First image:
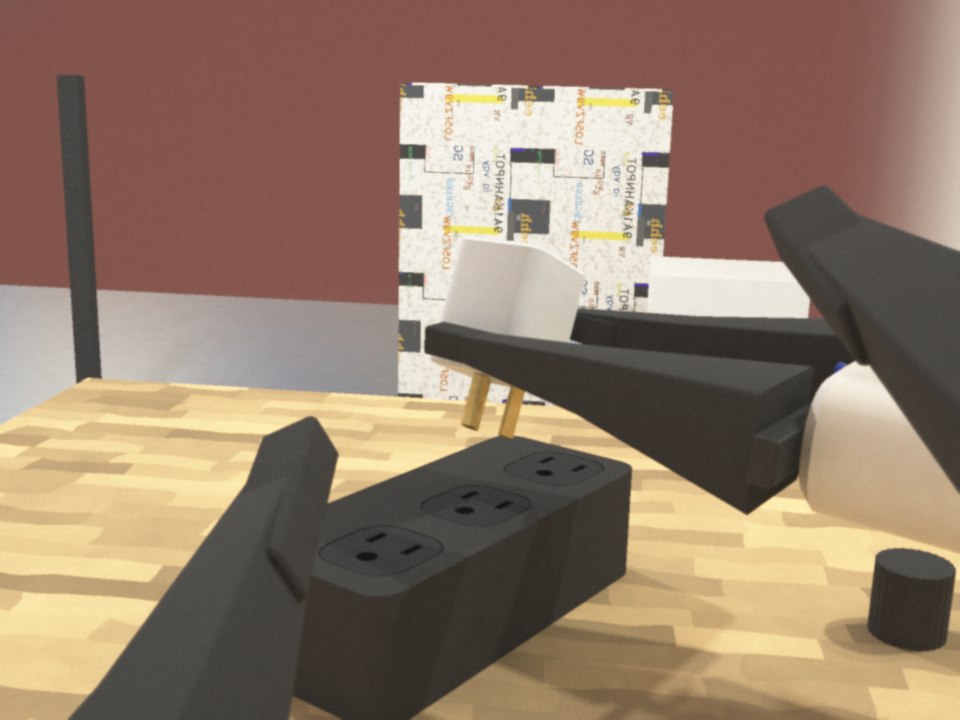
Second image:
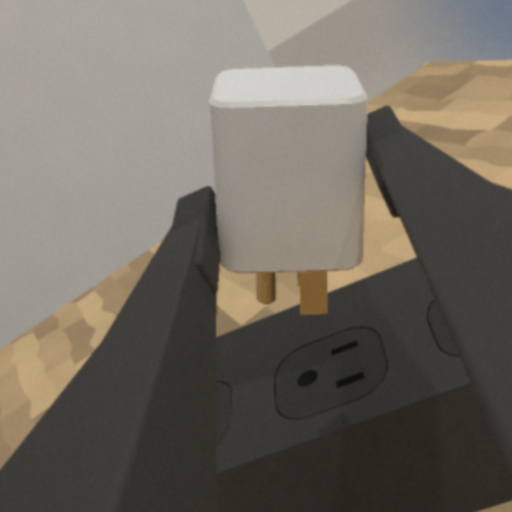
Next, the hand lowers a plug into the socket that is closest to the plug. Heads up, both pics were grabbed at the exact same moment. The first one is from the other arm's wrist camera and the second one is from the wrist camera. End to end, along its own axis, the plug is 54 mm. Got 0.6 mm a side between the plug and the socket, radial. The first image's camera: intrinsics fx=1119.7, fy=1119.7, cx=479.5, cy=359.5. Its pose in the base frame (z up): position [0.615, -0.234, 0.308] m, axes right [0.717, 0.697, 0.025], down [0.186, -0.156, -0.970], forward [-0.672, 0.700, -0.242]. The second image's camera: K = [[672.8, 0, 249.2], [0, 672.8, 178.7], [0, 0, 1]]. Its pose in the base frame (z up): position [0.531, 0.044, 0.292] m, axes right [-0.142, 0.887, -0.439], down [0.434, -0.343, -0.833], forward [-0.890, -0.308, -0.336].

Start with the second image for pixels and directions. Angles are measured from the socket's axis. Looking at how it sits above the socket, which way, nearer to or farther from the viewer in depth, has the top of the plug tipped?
Toward the viewer
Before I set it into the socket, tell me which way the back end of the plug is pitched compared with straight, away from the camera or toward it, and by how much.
Toward the camera by 5.4°
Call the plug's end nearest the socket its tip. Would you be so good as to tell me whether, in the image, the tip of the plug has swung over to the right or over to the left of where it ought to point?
It has swung 23.1° over to the left.
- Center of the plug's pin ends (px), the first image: [478, 430]
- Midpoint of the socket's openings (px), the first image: [476, 504]
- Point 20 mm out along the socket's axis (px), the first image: [478, 441]
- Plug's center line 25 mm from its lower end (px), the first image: [500, 348]
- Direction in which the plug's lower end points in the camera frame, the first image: [-0.26, 0.96, -0.10]
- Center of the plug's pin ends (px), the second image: [290, 299]
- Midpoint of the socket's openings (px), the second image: [328, 370]
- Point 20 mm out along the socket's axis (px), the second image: [295, 310]
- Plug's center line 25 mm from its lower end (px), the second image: [288, 206]
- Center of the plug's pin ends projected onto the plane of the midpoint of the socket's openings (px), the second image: [328, 369]
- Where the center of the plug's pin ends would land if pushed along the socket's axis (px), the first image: [476, 504]
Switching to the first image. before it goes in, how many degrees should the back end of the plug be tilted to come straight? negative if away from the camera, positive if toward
+19.7°
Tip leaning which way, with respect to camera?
Toward the camera.
